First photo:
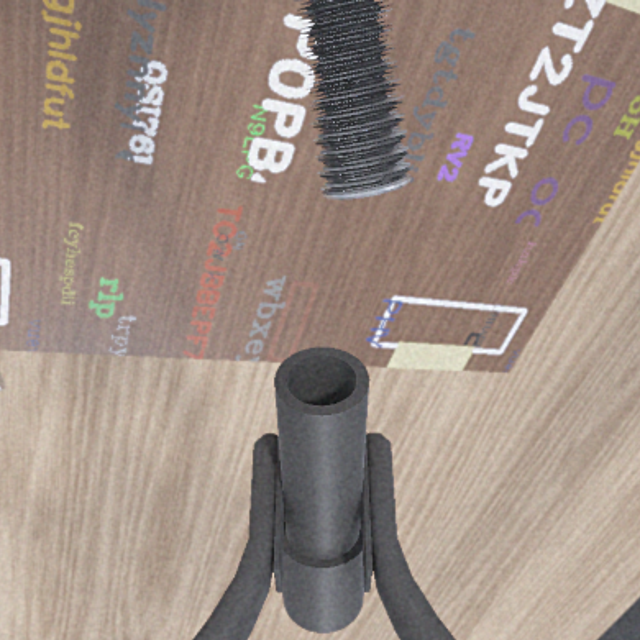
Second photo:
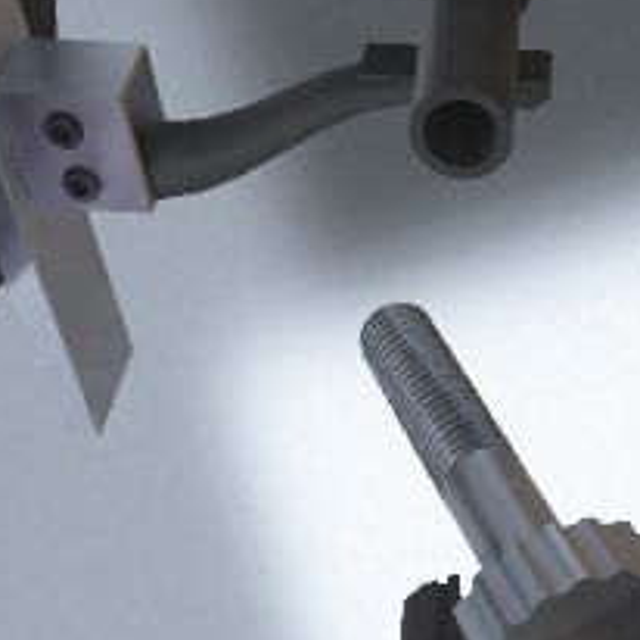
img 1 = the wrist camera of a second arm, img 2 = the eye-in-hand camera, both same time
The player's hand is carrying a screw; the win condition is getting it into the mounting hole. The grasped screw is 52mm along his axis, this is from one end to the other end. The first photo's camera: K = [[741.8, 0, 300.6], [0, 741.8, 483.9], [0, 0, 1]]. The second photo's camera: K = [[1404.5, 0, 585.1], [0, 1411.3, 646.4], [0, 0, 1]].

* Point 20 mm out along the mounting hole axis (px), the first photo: (320, 237)
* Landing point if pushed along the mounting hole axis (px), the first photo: (355, 413)
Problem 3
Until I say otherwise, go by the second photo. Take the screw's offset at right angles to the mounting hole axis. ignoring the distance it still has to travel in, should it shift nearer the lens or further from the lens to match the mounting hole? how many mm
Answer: nearer the lens, 4.8 mm
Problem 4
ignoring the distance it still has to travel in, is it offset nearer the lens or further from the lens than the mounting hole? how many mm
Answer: further from the lens, 4.8 mm
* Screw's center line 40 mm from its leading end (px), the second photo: (539, 576)
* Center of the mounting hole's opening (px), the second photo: (461, 134)
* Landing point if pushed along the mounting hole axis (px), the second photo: (415, 165)
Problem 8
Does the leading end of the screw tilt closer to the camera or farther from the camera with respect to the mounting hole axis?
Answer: Farther
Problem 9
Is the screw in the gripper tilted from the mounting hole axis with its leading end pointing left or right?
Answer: Left
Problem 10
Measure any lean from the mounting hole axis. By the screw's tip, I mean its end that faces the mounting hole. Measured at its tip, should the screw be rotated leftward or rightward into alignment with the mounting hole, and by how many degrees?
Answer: Rightward, 21°
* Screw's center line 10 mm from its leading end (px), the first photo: (349, 57)
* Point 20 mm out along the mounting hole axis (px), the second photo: (451, 250)
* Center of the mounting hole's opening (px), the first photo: (321, 379)
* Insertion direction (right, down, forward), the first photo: [0.03, 0.60, 0.80]
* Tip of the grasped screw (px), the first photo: (366, 189)
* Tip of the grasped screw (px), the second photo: (395, 335)
